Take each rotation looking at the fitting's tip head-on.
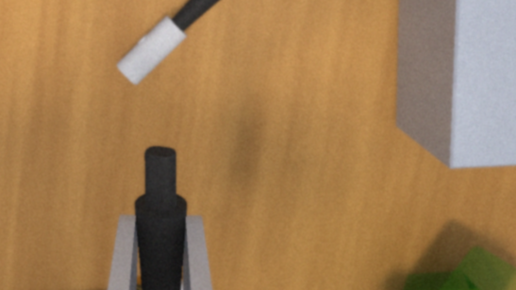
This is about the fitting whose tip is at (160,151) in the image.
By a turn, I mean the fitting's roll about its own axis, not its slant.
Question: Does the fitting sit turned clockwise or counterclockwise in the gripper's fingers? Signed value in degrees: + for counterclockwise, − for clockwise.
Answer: -18
